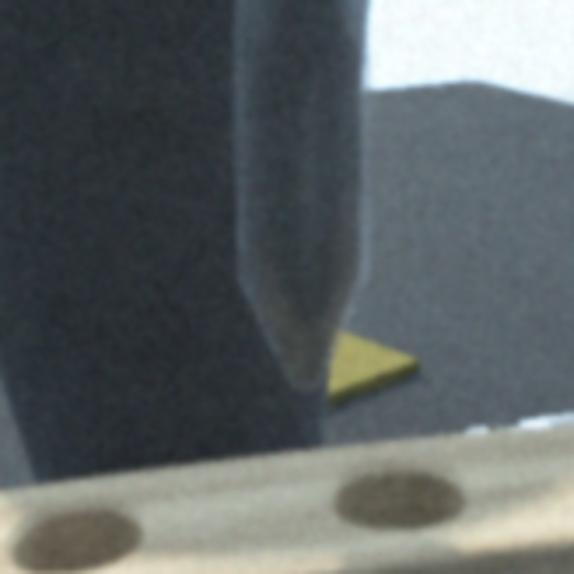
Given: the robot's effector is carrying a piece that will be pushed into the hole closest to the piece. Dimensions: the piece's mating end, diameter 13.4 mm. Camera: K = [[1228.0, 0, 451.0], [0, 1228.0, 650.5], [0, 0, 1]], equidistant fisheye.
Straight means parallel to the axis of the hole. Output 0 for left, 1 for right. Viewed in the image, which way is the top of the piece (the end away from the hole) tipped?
1

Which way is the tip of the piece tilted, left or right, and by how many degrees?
Left, 2 degrees

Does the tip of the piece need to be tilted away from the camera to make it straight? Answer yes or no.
yes

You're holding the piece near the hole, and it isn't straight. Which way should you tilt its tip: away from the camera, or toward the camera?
away

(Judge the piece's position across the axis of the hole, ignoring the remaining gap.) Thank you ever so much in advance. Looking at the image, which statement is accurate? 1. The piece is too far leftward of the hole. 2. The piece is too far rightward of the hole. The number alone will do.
1

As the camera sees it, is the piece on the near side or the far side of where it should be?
the far side
